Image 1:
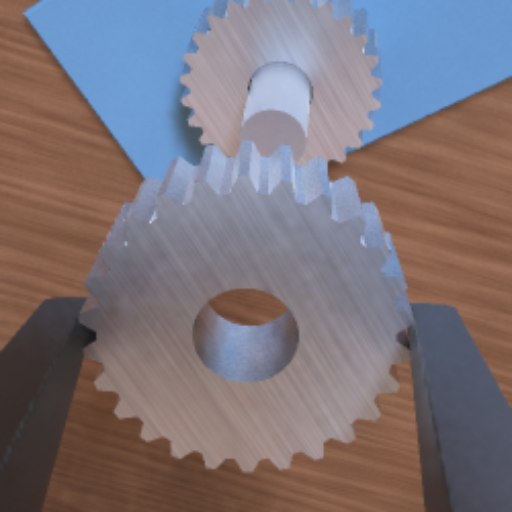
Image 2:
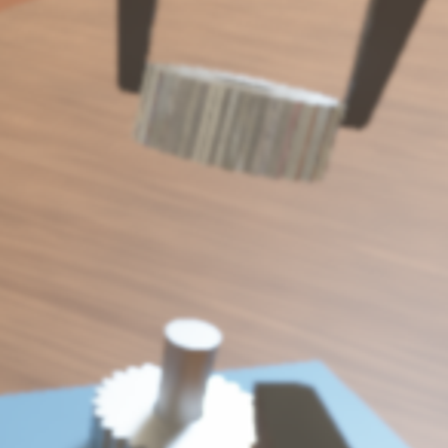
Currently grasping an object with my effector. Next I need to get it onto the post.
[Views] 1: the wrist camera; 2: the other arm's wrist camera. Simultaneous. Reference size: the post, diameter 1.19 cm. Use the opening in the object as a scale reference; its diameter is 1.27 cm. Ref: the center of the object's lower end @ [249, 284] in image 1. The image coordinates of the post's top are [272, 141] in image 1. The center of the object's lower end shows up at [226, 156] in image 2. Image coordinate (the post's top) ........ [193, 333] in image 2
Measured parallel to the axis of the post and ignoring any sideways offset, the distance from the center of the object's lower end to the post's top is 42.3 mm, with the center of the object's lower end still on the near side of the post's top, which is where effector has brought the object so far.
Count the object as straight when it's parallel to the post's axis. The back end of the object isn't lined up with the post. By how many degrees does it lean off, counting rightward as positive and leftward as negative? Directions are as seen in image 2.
+3°
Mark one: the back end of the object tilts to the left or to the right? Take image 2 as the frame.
right
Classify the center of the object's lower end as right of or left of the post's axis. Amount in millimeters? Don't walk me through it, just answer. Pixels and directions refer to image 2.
0.0 mm
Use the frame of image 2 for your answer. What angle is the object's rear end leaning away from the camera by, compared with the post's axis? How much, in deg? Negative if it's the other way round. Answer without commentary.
12
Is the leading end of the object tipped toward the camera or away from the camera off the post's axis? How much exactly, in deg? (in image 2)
toward, 12°
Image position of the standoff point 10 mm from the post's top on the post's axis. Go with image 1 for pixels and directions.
[268, 168]
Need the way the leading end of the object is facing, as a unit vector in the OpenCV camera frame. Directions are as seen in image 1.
[0.03, -0.41, 0.91]
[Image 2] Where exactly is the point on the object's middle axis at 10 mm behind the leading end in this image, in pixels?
[239, 107]
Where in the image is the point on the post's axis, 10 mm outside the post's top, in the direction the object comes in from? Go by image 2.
[200, 294]
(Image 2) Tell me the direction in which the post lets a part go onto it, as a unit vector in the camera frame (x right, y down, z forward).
[-0.08, 0.85, 0.51]
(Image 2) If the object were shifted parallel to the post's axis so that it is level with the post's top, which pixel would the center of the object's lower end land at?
[193, 334]
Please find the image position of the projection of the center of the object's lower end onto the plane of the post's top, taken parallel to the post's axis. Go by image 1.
[272, 141]
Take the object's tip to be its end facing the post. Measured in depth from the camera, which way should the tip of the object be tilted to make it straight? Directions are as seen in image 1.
Toward the camera
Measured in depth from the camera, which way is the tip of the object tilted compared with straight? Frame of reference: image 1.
Away from the camera
